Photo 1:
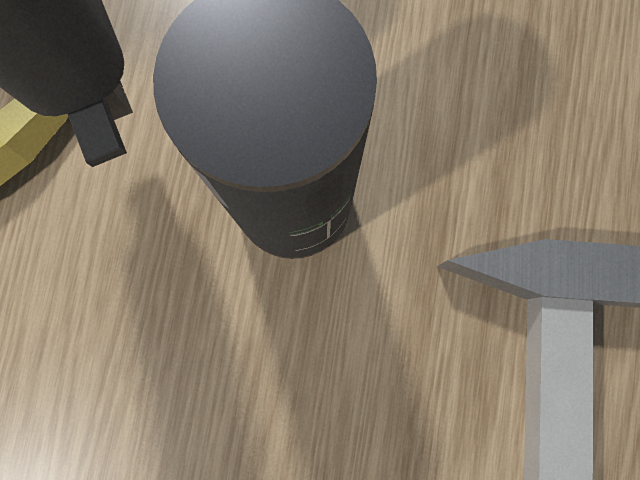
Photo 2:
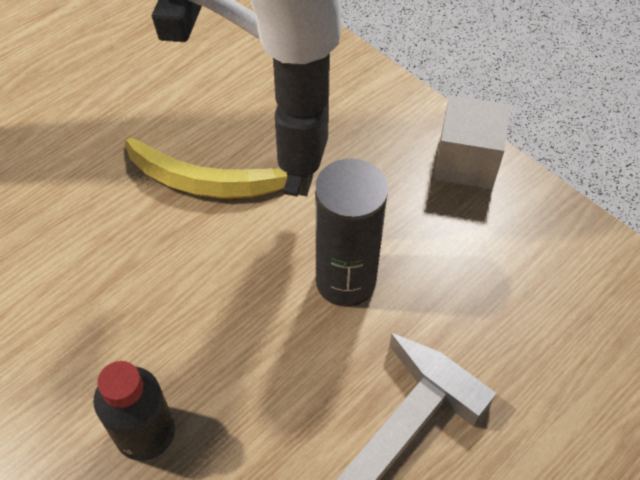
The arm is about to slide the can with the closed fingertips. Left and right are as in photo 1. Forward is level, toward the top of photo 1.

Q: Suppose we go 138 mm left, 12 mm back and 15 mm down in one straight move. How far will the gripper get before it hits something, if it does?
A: All the way
